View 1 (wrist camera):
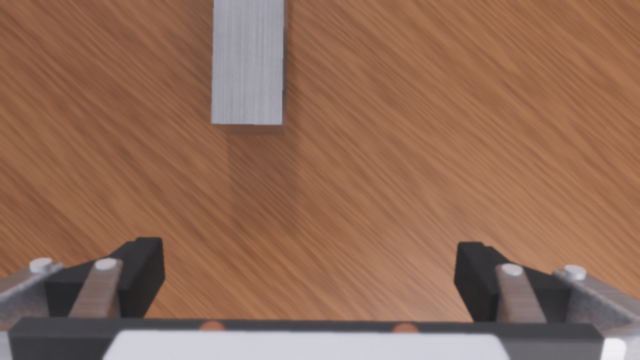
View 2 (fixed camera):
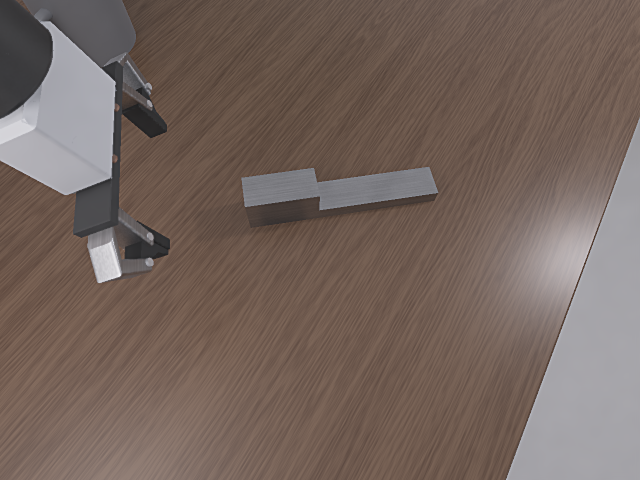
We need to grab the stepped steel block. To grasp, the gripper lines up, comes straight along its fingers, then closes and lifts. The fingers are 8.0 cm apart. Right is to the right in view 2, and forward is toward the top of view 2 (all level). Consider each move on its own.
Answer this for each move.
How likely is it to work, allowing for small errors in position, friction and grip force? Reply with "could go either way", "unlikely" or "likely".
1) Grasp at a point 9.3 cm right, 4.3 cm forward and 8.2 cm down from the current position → likely
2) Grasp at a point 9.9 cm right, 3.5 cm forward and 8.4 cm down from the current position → likely
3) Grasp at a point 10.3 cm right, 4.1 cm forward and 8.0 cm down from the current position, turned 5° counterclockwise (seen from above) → likely
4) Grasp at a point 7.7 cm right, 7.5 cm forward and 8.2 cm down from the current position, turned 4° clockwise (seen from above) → unlikely
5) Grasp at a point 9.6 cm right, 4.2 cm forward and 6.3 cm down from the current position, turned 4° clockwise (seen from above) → likely
